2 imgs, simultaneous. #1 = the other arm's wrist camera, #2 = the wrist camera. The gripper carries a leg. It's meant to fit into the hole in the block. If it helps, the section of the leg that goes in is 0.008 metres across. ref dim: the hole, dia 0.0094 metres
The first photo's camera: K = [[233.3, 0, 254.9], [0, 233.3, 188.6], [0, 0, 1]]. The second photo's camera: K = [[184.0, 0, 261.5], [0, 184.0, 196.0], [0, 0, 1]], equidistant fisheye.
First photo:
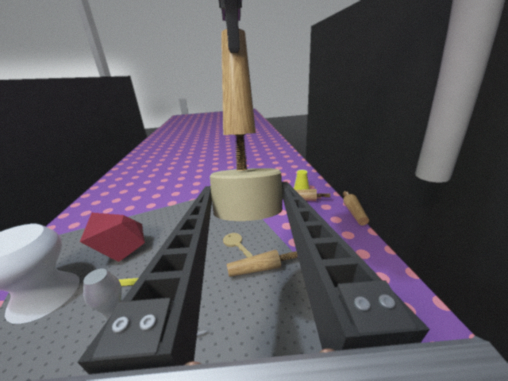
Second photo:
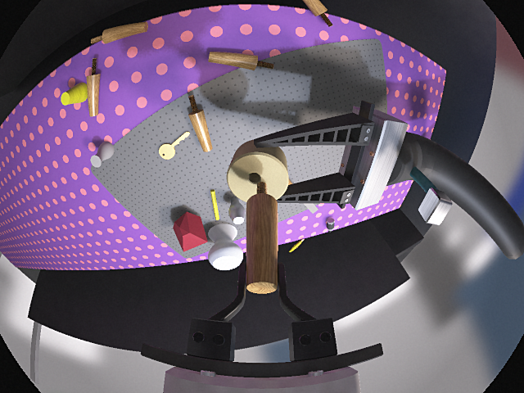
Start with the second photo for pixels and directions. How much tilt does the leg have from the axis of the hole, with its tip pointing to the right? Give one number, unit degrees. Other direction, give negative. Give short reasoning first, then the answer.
Tip at (262, 185)
50 mm back along its center line: (262, 236)
If it were straight, that would be at (257, 236)
The difference has a component of 4.8 px to the right
At about 1.75 px/mm, that's 4.8 / 1.75 = 2.7 mm
Its tail end leans asin(2.7 / 50) = 3° that way, so its tip points to the left
Answer: -3
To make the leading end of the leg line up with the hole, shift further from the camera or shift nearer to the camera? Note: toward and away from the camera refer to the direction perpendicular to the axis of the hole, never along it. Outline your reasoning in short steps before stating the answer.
The second photo: tip at (262, 185), hole at (254, 178)
The first photo: tip at (241, 169), hole at (249, 170)
Let g be the gap along the axis, d the offset away from the second photo's camera, and s the offset to the right in the second photo
s ≈ 6.7 mm
In the second photo it looks 4.7 mm out along the axis: 0.55 g + 0.84 d - 0.04 s = 4.7
In the first photo it looks 1.0 mm out along the axis: 1.0 g + 0.01 d - 0.09 s = 1.0
Solving: g = 1.6 mm, d = 4.9 mm
Answer: Nearer
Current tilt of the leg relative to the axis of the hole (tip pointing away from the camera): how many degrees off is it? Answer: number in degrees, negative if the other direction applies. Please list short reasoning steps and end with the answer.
If it were straight, the leg would be seen about 35° from end-on
It's seen about 35° from end-on
Its tail end leans 35 - 35 = 0°
Answer: 0
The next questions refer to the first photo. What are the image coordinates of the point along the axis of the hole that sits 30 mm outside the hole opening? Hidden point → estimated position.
(247, 127)
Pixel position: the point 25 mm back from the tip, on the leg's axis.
(239, 131)
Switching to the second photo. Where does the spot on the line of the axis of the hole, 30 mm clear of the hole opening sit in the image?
(250, 203)
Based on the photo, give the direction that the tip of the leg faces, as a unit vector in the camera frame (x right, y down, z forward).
[0.00, -0.62, 0.78]
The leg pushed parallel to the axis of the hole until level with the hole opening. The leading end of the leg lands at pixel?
(262, 184)
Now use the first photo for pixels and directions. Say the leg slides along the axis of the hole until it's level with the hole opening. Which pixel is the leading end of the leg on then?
(242, 172)
